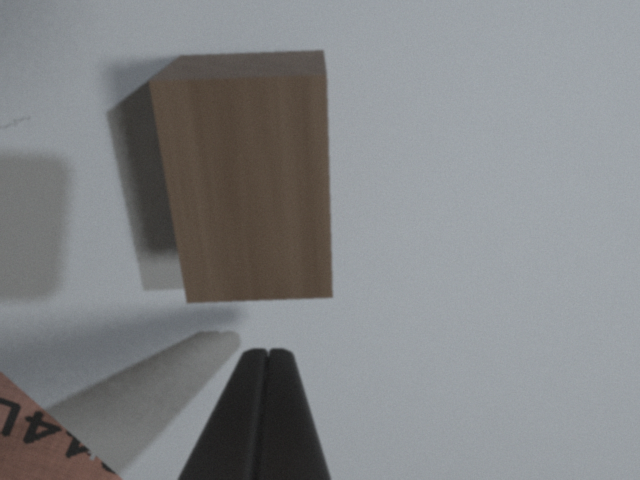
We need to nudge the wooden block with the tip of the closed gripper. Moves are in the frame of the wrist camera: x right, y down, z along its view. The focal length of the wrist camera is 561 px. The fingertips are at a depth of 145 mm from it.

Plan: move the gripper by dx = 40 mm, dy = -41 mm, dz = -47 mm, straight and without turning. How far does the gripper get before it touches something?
All the way

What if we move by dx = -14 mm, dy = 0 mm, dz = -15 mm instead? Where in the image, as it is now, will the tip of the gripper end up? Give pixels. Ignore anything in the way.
(200, 369)

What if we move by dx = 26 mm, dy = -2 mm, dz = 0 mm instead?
(368, 349)

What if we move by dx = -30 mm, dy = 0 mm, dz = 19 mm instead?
(172, 342)

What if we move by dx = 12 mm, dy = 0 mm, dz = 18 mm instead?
(315, 343)
